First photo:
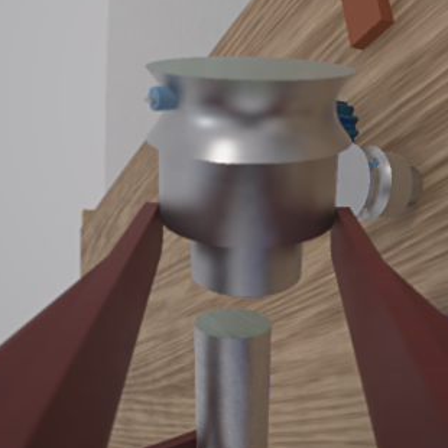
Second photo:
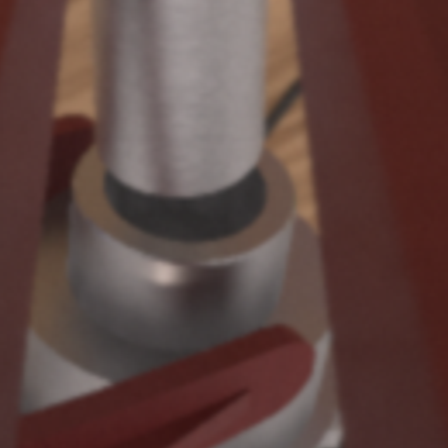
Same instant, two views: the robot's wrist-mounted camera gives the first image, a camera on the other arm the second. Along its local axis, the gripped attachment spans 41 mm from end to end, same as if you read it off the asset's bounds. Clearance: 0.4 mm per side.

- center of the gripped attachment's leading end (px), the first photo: (246, 273)
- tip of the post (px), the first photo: (233, 322)
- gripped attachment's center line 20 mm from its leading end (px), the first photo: (248, 177)
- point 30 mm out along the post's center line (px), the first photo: (234, 175)
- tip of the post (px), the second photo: (179, 138)
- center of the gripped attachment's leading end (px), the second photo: (185, 186)
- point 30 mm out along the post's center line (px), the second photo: (179, 340)
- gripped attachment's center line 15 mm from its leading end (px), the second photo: (172, 290)
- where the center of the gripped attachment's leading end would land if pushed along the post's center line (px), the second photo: (185, 114)
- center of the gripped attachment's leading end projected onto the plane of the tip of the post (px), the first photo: (245, 318)

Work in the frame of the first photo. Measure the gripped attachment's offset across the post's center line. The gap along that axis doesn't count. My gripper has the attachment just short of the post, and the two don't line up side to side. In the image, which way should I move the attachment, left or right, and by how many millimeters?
Left, 2 mm

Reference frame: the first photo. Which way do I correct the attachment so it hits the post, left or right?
left

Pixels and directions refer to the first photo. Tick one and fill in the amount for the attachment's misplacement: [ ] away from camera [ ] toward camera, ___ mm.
Away from camera, 2 mm

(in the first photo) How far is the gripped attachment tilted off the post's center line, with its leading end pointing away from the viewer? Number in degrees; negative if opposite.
6

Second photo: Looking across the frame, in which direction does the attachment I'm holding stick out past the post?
To the right.

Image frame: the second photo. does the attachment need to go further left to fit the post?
yes
